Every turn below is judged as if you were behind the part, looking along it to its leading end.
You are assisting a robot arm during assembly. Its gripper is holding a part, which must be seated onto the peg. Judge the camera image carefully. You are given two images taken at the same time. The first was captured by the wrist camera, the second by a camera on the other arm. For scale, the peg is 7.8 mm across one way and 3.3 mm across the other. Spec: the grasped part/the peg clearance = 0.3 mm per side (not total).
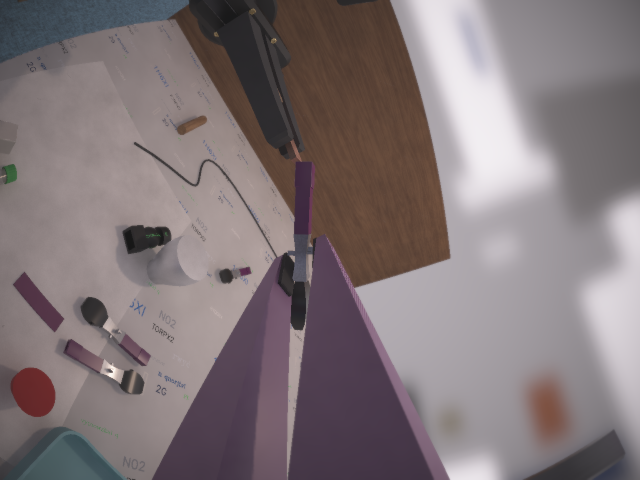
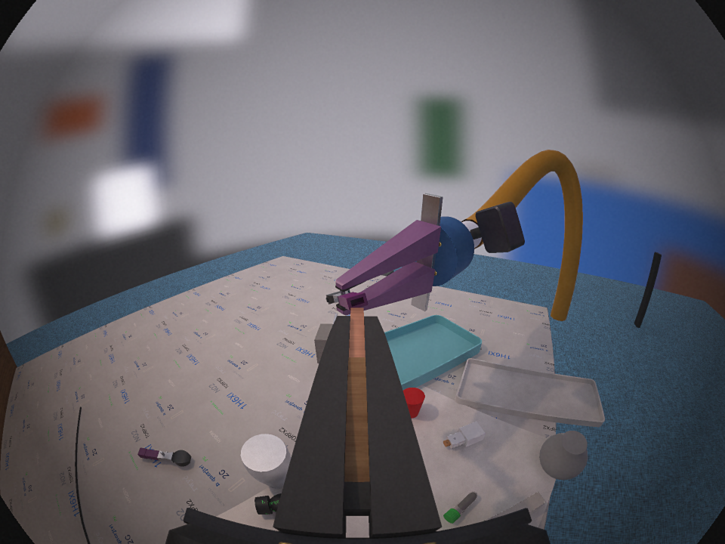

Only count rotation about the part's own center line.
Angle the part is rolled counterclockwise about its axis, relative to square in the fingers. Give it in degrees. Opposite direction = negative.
-8.7
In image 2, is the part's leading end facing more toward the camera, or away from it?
Toward
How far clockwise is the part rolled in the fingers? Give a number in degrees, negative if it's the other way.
+8.7
